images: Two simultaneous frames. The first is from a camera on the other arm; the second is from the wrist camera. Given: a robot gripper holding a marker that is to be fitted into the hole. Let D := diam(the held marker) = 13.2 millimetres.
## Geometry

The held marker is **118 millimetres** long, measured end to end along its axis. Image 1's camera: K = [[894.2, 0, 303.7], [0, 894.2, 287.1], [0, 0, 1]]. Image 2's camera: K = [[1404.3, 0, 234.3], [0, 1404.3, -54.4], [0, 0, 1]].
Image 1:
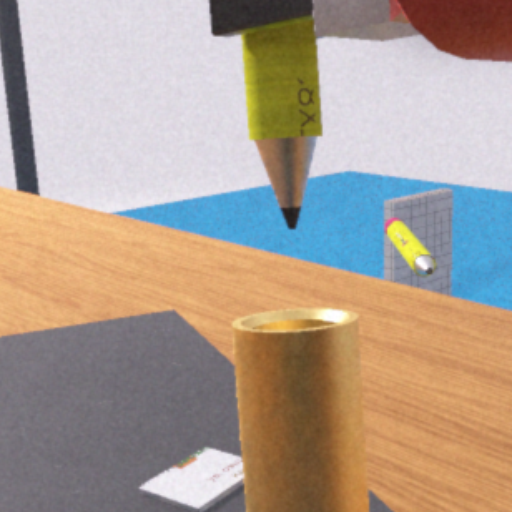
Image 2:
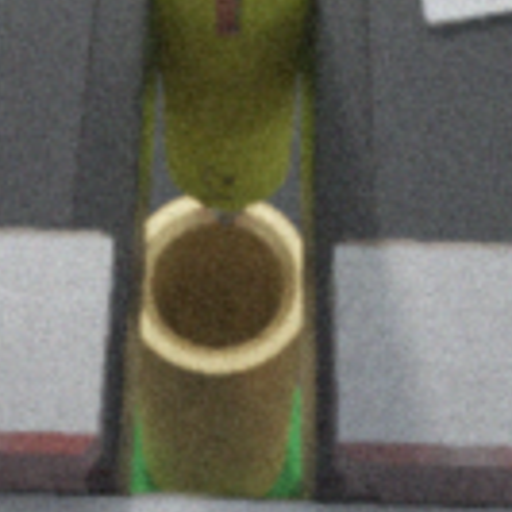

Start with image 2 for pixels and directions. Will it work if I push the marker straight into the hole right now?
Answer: Yes. It's lined up and straight, so push it straight in.
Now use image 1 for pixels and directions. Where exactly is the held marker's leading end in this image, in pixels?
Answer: [292, 229]
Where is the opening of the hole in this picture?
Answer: [295, 319]
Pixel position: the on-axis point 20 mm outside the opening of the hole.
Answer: [287, 210]
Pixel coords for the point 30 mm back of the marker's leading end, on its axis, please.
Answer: [280, 59]
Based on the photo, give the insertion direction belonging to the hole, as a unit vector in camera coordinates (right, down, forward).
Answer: [0.06, 0.99, 0.14]
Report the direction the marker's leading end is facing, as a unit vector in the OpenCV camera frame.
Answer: [0.07, 0.99, 0.14]
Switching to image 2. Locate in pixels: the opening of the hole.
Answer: [217, 279]
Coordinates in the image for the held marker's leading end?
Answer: [226, 220]
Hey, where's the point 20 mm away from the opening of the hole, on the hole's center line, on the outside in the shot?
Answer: [218, 207]
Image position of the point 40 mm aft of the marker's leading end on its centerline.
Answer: [230, 29]
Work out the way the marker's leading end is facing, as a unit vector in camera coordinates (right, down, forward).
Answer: [-0.01, 0.59, 0.81]
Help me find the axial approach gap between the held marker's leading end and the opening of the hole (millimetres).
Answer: 16.5 mm
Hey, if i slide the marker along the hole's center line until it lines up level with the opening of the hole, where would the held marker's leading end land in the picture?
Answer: [224, 278]
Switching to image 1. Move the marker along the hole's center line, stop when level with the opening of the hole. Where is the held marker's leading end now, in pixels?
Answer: [298, 318]
